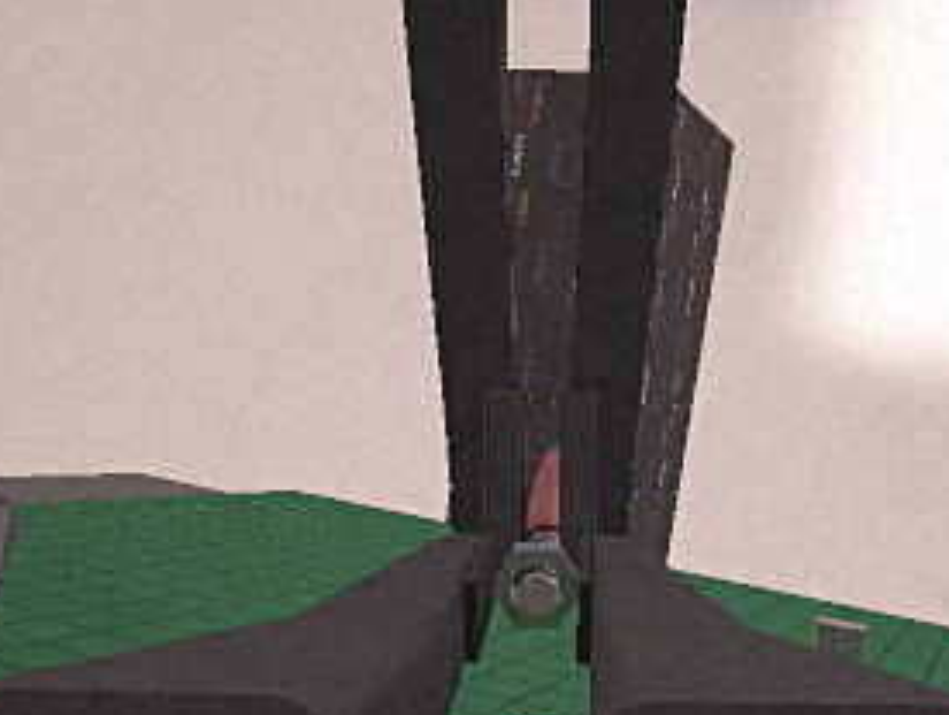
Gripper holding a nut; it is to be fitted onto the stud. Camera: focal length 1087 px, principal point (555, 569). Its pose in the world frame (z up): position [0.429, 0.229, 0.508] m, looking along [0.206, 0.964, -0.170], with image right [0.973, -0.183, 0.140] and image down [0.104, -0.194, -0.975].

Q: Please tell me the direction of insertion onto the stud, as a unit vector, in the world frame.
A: [0.20, 0.97, 0.13]

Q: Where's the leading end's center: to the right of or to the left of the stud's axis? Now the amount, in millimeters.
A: 0.7 mm left

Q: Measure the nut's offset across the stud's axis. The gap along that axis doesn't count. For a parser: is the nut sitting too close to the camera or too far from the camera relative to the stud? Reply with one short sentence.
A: It is too close to the camera.

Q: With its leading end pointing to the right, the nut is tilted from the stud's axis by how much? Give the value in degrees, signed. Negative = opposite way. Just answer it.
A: -2.2

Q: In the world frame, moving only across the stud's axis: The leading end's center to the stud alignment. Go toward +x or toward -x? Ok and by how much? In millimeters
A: 0.7 mm +x

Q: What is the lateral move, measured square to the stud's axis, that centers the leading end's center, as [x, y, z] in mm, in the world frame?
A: [0.7, 0.4, -3.9]
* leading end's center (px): (537, 579)
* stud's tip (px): (538, 596)
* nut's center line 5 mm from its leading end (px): (537, 587)
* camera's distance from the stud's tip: 18.6 cm
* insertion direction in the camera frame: [0.04, -0.29, 0.96]
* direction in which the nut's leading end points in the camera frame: [-0.01, -0.25, 0.97]
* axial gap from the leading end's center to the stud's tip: 2.8 mm
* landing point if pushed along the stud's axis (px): (538, 574)
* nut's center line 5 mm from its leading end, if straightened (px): (535, 588)
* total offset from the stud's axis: 3.9 mm
